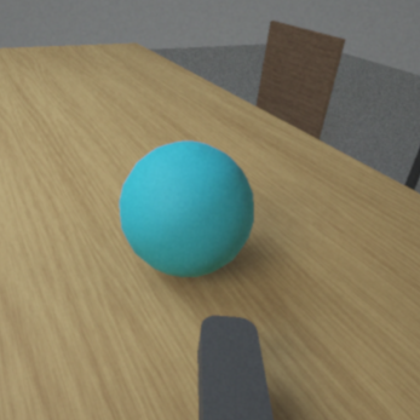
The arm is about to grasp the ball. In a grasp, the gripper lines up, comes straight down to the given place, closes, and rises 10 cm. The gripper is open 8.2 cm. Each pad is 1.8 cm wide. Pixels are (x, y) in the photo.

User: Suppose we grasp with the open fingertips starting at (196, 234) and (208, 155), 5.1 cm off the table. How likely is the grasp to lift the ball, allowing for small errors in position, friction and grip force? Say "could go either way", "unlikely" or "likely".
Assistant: could go either way
